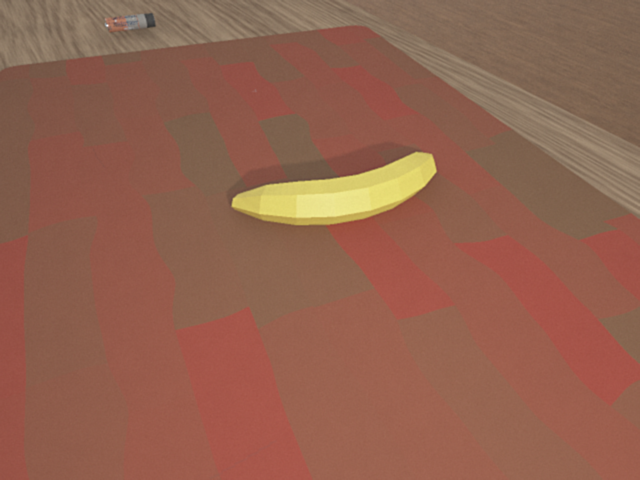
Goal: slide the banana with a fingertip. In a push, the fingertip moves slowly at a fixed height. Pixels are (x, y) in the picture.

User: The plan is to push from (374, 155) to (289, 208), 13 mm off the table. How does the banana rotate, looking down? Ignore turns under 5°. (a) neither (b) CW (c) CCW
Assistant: c
